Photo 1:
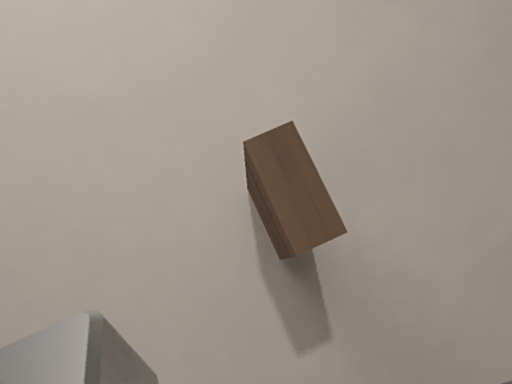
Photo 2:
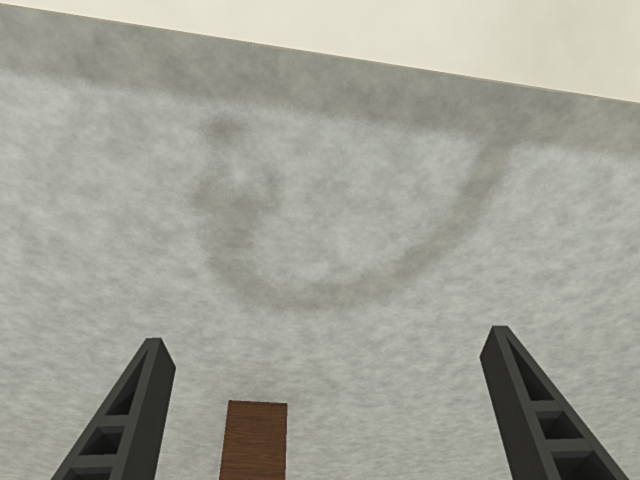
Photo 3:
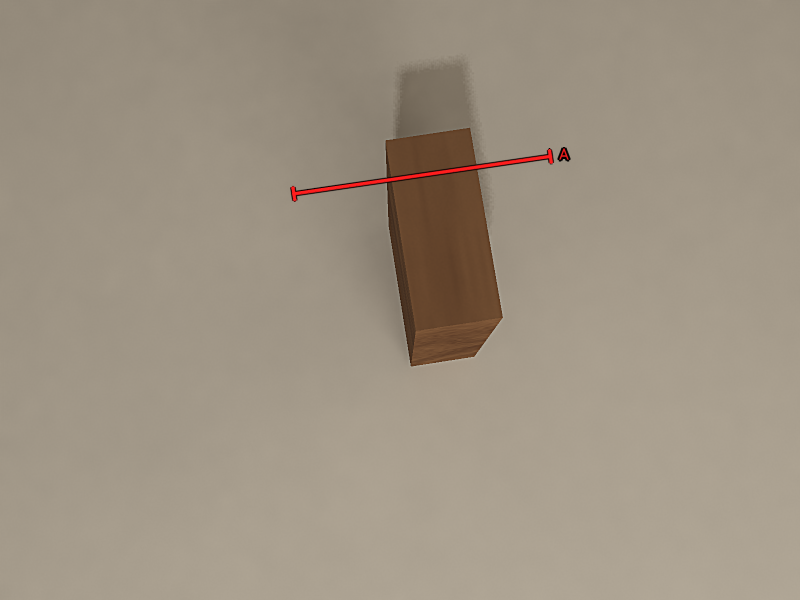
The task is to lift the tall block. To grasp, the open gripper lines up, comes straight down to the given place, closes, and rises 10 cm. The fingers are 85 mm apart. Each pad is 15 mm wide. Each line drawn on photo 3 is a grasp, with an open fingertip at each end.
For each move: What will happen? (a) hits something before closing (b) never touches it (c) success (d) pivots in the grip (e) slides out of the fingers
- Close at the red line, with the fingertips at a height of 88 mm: c
